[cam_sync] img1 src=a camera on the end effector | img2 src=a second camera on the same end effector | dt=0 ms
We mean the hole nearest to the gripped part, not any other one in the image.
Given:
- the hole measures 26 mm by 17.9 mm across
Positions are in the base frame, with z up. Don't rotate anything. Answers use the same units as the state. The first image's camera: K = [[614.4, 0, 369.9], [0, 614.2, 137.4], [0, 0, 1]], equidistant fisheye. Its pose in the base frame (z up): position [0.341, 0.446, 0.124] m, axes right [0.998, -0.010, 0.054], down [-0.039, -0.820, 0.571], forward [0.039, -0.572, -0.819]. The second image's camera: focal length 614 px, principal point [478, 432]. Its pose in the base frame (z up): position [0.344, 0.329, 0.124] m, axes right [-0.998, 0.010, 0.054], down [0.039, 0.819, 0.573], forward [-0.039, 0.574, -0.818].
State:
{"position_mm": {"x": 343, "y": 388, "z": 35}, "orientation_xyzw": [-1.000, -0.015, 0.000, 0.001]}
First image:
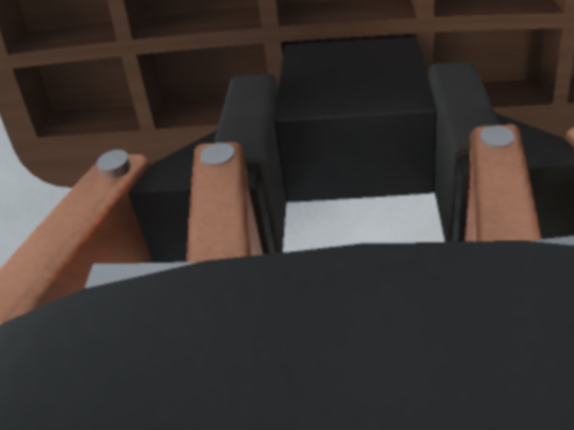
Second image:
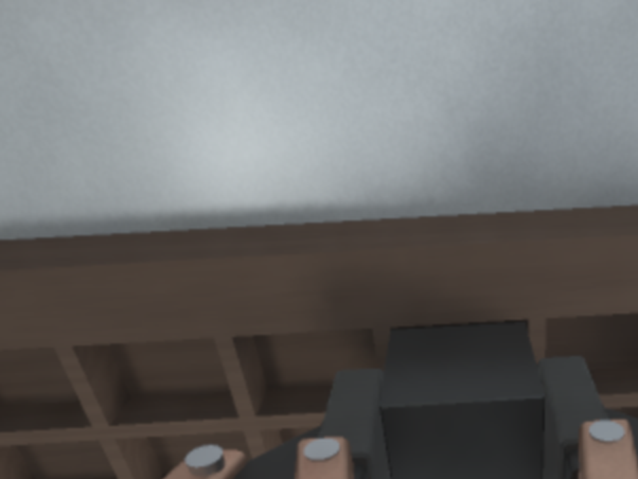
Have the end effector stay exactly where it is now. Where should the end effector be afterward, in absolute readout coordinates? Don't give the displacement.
{"x": 343, "y": 388, "z": 35}
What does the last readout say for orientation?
[-1.000, -0.015, 0.000, 0.001]
